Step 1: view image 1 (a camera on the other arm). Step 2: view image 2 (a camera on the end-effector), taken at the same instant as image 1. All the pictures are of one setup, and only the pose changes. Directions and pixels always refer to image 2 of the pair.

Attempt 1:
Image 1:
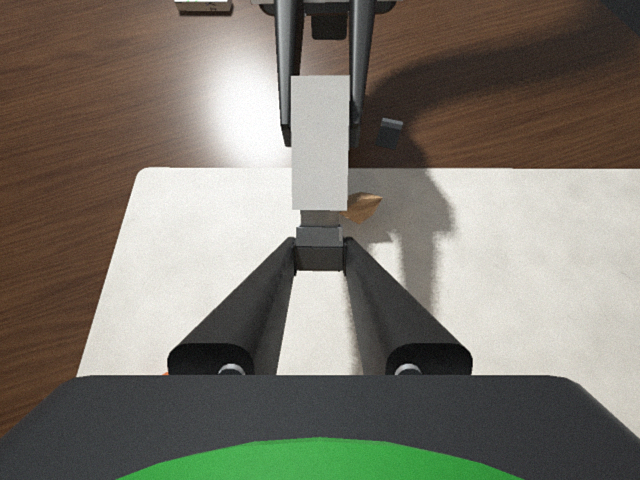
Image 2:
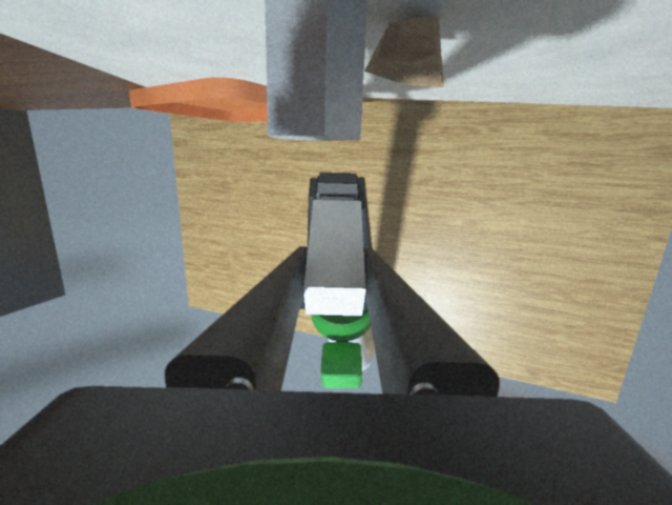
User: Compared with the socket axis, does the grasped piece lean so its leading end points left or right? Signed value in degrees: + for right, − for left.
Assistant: 0
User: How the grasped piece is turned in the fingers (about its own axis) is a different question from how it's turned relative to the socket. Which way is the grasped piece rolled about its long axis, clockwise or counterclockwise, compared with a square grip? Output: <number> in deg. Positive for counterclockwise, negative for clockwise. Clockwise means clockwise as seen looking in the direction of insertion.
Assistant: 0
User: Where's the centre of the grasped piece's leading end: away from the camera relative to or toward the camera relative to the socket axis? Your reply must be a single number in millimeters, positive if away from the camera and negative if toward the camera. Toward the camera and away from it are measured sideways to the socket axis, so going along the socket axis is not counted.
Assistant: 0.0
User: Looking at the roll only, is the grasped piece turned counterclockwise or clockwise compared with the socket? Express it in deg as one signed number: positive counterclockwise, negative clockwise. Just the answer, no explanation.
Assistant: 0
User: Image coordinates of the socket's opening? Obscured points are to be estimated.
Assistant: (337, 205)

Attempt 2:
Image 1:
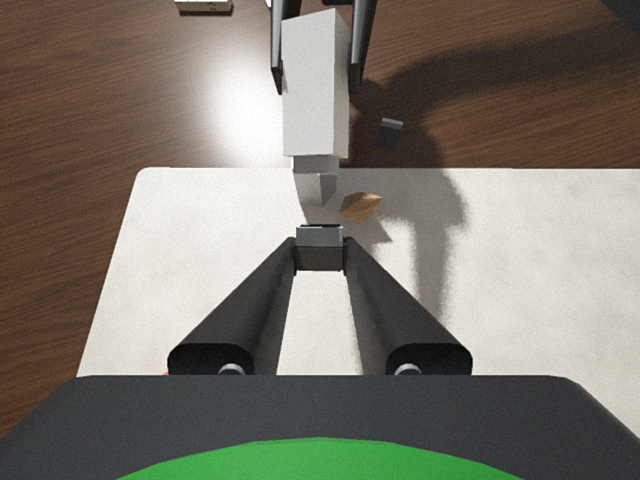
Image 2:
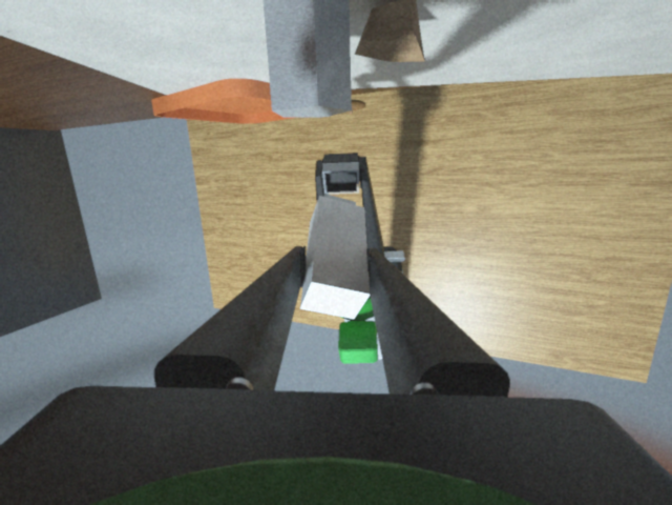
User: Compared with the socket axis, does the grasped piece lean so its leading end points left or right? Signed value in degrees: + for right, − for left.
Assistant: 0
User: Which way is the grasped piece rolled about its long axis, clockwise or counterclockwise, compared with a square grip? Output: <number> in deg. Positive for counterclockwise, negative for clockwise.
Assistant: -16
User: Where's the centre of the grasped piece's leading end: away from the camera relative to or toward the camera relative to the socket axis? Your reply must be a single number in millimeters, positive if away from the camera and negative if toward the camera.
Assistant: -1.4
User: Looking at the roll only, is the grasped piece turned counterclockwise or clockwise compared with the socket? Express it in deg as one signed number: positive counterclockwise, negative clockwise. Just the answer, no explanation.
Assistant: -21
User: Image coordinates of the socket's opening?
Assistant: (341, 182)

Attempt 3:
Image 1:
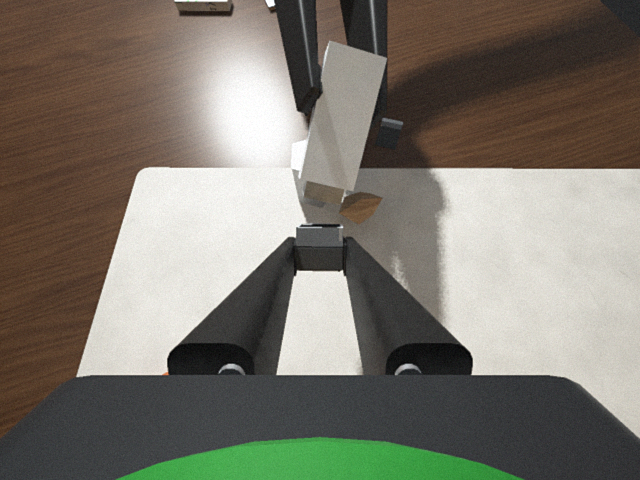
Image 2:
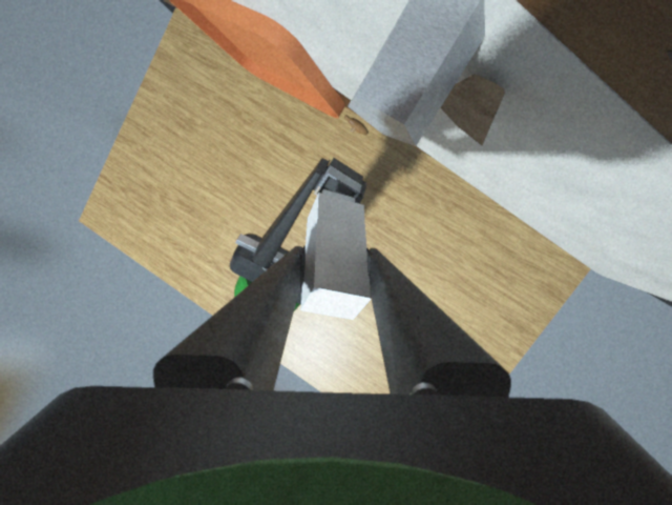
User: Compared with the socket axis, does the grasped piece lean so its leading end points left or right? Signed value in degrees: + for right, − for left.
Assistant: -11
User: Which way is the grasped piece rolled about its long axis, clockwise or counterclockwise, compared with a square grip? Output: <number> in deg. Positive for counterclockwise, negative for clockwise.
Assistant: -19
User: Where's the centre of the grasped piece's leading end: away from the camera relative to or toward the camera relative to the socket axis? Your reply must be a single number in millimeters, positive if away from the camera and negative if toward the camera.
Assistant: -2.8
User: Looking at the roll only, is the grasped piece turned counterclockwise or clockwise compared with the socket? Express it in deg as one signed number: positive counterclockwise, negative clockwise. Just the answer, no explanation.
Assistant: 10
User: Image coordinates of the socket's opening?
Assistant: (336, 193)

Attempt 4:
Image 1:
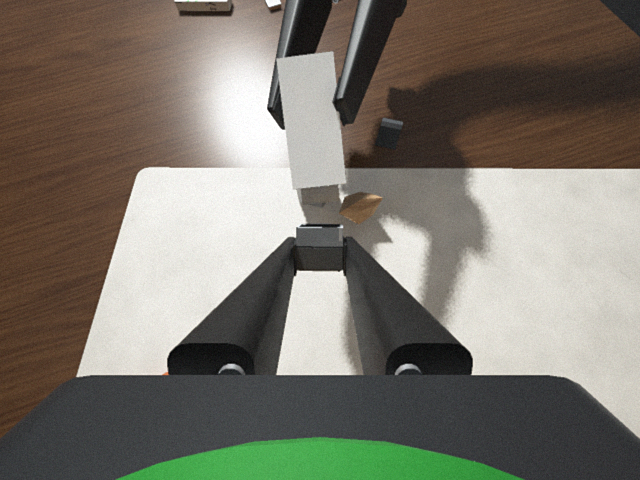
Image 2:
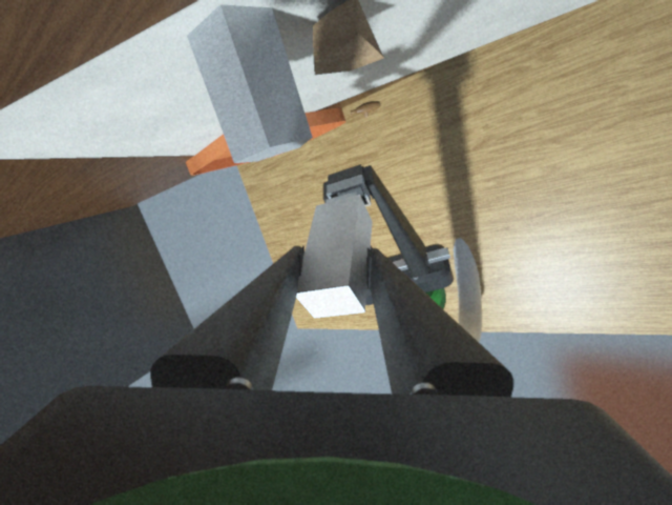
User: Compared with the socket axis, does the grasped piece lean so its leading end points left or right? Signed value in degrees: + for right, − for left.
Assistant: 6
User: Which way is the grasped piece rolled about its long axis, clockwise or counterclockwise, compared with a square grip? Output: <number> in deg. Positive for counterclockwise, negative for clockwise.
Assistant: 25
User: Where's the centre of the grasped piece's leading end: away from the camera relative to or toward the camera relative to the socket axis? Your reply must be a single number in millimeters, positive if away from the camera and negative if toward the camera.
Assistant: -6.2
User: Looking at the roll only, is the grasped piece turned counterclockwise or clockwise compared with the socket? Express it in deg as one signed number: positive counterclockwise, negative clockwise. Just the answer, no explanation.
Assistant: 2
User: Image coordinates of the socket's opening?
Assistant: (349, 199)
